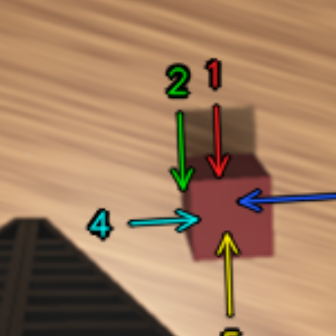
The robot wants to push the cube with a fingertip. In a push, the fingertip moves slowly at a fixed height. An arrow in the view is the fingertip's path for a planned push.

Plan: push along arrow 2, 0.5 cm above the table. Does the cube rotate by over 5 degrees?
Yes
